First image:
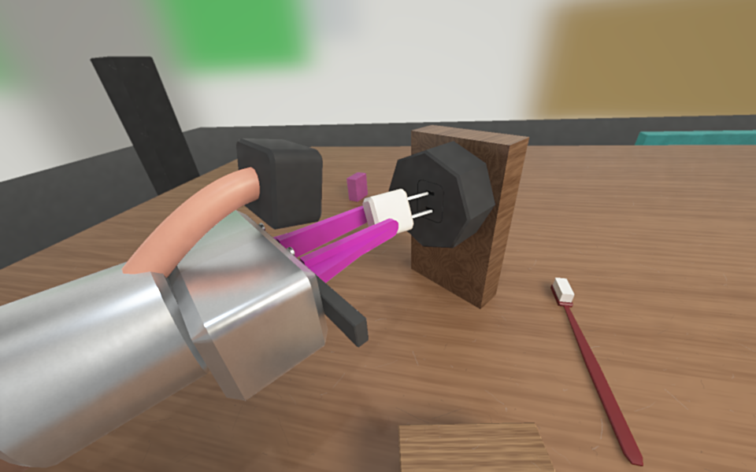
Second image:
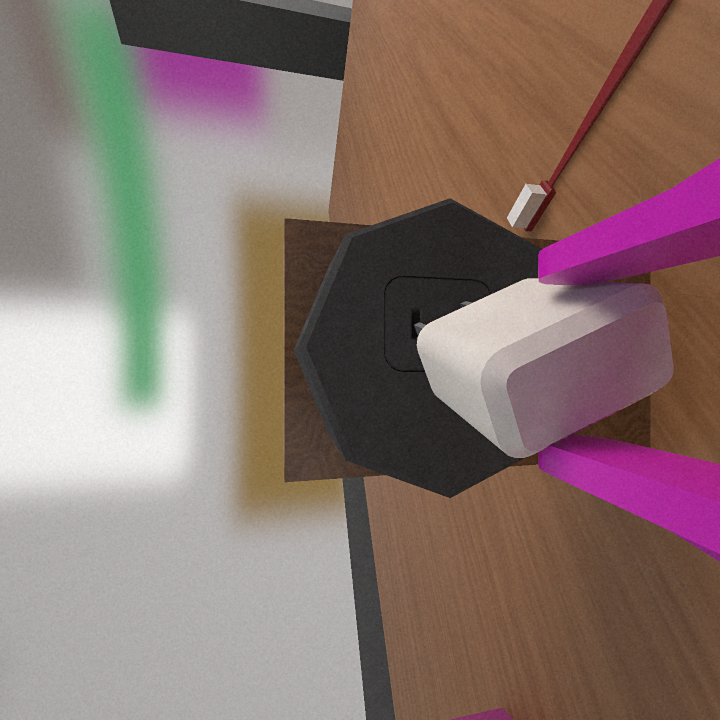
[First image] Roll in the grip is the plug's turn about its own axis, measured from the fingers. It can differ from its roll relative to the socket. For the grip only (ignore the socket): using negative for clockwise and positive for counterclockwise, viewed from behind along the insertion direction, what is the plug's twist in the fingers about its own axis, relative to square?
25.4°

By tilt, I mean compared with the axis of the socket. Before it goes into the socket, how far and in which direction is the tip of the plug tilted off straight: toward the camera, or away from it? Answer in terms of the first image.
11.3° toward the camera

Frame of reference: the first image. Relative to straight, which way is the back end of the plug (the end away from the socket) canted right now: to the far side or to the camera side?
Far side

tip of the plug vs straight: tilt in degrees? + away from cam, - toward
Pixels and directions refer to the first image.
-11.3°

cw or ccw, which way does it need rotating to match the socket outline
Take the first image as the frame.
cw

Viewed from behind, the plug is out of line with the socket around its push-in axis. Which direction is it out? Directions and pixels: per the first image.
Counterclockwise

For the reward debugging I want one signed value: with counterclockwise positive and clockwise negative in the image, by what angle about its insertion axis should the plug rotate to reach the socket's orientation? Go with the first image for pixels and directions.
-25.4°

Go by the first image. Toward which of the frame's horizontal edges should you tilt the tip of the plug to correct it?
Toward the top edge

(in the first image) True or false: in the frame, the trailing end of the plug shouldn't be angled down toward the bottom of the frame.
False
